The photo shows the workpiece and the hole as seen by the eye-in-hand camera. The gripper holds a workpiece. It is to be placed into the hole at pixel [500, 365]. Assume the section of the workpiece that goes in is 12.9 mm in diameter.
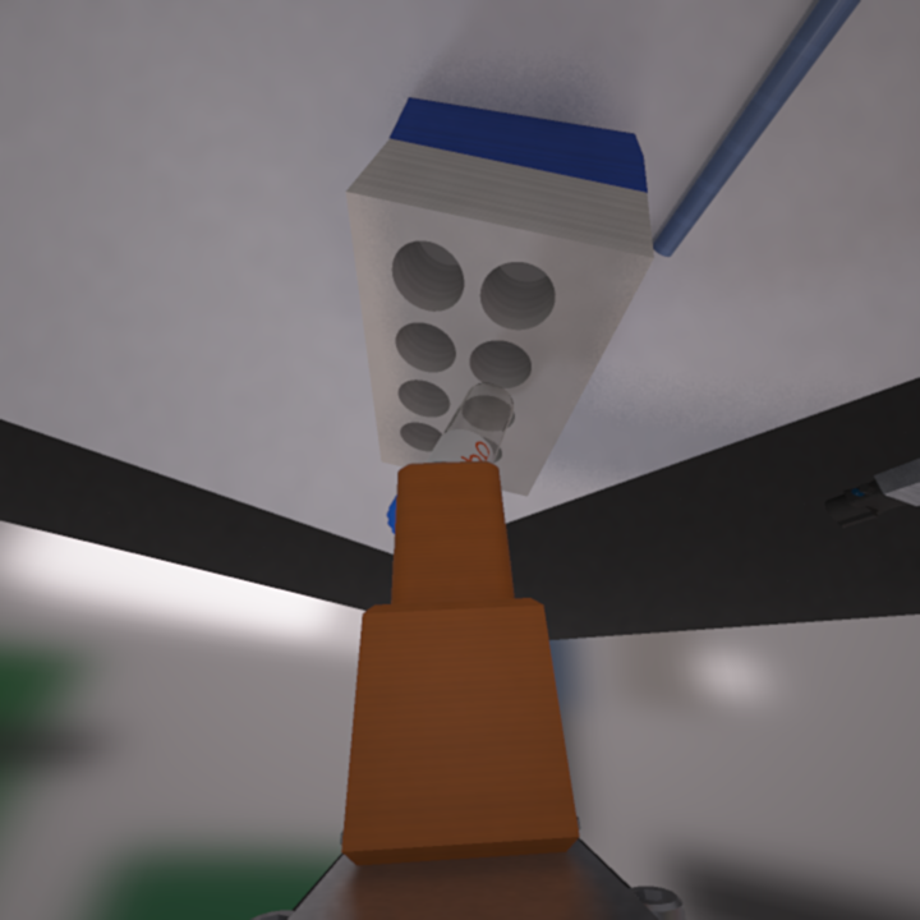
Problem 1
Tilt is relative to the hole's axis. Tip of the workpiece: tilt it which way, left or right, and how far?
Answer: 8° to the left

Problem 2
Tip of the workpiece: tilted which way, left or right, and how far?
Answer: 8° to the right

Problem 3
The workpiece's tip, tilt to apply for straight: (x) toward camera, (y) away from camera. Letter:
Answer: x

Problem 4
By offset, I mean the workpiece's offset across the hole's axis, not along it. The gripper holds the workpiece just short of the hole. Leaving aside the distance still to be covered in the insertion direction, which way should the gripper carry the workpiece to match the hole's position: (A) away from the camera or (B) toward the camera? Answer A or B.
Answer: B

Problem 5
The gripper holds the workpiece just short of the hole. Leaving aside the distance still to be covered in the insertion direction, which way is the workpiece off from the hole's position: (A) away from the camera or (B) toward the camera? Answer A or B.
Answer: A

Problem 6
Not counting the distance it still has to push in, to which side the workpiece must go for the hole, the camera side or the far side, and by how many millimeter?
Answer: To the camera side, 7.3 mm.
